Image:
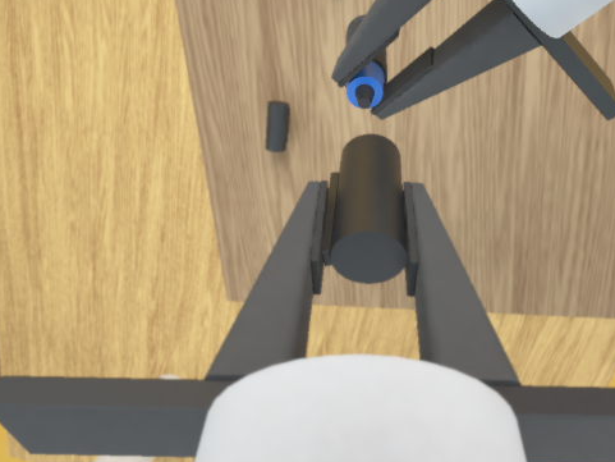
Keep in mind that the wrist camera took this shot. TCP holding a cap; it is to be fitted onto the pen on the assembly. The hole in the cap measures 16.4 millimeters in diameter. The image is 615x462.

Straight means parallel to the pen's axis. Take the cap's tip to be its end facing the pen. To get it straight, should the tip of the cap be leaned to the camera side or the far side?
Lean it 2.1° to the camera side.

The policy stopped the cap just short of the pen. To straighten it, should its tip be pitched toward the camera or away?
Its tip should be pitched toward the camera.

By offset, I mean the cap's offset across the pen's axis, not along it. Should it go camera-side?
Yes.

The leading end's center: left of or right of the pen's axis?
right

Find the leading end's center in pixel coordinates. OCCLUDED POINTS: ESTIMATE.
x=370, y=158

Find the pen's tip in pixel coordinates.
x=364, y=103

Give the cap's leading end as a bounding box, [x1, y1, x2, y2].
[341, 133, 400, 182]

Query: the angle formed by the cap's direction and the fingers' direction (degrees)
0.7

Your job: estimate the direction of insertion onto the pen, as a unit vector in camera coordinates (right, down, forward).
[0.02, -0.66, 0.75]

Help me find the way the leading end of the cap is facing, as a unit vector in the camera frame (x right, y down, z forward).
[0.03, -0.63, 0.78]

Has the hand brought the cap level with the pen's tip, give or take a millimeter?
no

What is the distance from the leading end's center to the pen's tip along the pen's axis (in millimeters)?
29

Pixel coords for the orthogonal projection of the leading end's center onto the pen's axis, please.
x=363, y=150

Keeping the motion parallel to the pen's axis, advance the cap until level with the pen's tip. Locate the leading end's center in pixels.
x=371, y=111

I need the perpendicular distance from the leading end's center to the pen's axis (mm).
4
